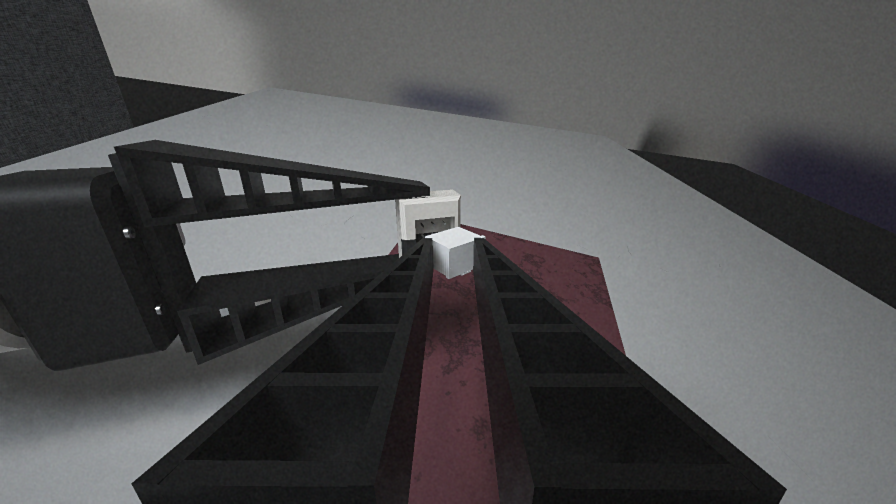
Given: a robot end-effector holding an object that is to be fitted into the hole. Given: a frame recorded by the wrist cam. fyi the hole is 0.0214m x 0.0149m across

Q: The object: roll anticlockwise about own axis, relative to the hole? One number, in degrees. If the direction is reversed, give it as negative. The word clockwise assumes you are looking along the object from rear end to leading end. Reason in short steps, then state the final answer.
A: Across its leading end, its midline runs from (441, 257) to (442, 231)
Matched to the hole, that would run from (441, 257) to (442, 231)
So it's rolled about 0°
=> 0
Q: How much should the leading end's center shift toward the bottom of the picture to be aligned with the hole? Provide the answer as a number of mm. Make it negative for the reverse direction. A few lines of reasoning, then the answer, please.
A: Leading end at (441, 244), hole at (435, 231)
Gap along the axis ≈ 10.7 mm
Pushed straight in, it lands at (436, 237)
Its miss has a component of 5.9 px toward the bottom of the picture
Scale that way ≈ 1.79 px/mm
Offset = 5.9 / 1.79 = 3.3 mm
=> -3.3
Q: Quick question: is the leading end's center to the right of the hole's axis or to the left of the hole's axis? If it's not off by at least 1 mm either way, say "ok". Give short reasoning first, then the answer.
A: Leading end at (441, 244), hole at (435, 231)
Gap along the axis ≈ 10.7 mm
Pushed straight in, it lands at (436, 237)
Its miss has a component of 0.6 px to the right
Scale that way ≈ 1.84 px/mm
Offset = 0.6 / 1.84 = 0.3 mm
=> ok
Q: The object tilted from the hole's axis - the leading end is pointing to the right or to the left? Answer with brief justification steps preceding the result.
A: Leading end at (441, 244)
10 mm back along its center line: (455, 251)
If it were straight, that would be at (447, 252)
The difference has a component of 7.8 px to the right
At about 2.01 px/mm, that's 7.8 / 2.01 = 3.9 mm
Its rear end leans asin(3.9 / 10) = 23° that way, so its leading end points to the left
=> Left
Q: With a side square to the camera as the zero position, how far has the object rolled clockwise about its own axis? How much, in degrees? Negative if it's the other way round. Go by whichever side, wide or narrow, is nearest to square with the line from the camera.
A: -34
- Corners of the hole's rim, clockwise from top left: (414, 220), (454, 216), (454, 242), (416, 247)
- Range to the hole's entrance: 17.3 cm
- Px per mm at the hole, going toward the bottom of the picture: 1.8
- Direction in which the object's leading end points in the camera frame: [-0.65, -0.33, 0.69]
